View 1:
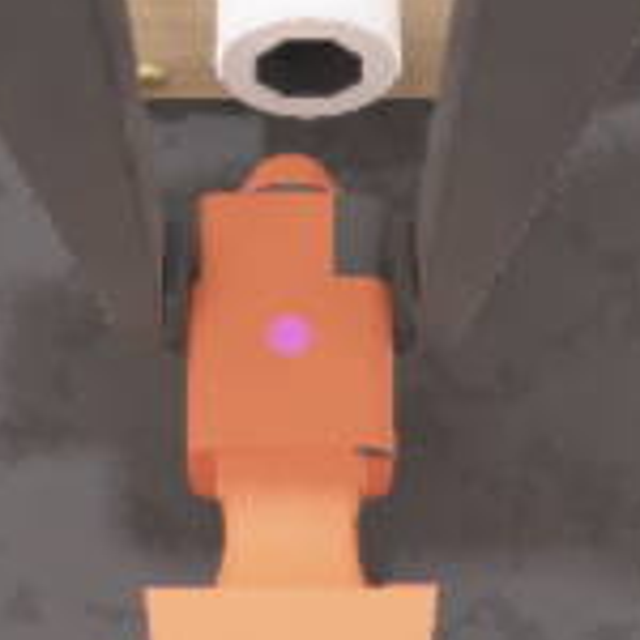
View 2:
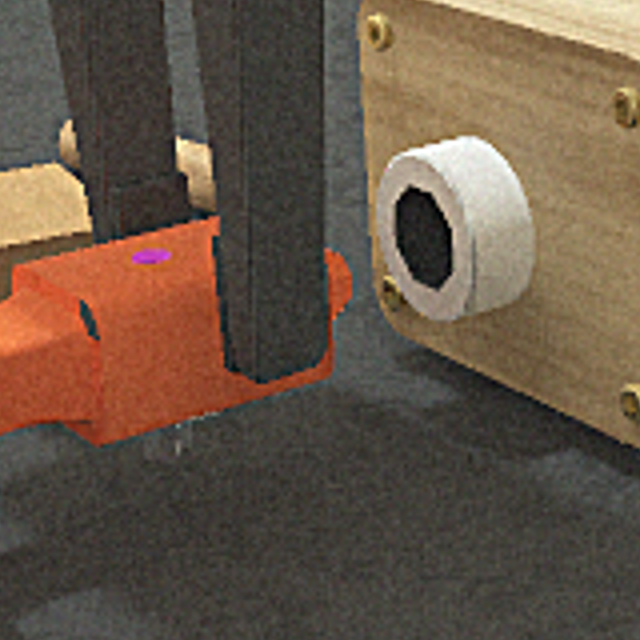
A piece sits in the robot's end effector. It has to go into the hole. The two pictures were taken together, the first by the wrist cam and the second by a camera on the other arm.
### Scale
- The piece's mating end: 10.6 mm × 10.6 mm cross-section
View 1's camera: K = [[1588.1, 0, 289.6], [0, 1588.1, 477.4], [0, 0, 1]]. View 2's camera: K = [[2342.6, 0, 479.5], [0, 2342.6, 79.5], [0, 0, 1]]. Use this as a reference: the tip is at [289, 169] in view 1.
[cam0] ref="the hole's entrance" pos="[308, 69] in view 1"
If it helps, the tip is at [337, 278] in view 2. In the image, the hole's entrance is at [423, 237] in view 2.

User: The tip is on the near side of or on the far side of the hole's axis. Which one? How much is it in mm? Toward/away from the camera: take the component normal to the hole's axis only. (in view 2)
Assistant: 3 mm to the far side
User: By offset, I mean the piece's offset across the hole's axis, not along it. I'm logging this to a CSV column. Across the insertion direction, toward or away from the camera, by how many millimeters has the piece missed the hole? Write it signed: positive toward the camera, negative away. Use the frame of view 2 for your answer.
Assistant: -3
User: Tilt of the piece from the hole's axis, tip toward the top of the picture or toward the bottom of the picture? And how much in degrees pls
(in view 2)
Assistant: 1° down
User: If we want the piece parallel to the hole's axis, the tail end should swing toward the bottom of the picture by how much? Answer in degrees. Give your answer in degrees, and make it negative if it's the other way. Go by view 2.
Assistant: 1
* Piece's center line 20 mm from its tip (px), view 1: [290, 344]
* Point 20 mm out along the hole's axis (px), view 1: [309, 241]
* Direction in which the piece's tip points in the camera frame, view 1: [0.00, -0.95, 0.33]
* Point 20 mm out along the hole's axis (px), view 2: [268, 280]
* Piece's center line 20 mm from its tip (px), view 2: [177, 321]
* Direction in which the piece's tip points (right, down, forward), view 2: [0.81, -0.18, 0.57]
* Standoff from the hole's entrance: 10 mm
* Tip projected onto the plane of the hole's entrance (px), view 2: [414, 257]
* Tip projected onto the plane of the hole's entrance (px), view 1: [289, 84]
